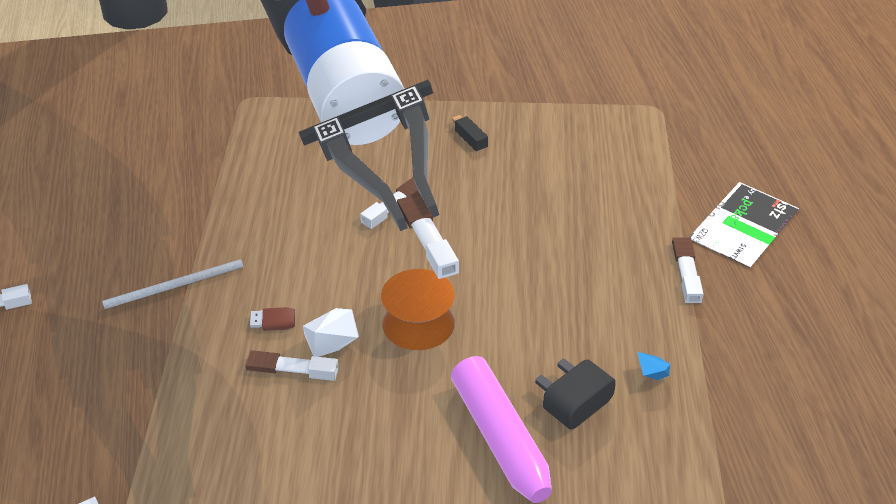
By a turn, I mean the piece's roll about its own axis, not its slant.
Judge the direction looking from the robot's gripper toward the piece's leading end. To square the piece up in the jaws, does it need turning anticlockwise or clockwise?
Clockwise
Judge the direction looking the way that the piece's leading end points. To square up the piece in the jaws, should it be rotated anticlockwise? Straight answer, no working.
No
